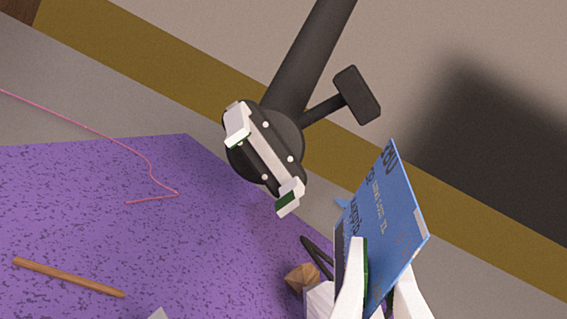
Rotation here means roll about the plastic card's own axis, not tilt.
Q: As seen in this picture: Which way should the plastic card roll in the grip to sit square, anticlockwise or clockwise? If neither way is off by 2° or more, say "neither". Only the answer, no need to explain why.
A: Anticlockwise
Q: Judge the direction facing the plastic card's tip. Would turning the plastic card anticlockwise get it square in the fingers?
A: No
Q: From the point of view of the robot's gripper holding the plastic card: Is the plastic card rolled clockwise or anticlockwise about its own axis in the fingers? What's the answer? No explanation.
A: Clockwise
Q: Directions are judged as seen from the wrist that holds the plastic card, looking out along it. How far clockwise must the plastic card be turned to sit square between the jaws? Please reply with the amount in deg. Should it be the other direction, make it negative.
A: -28
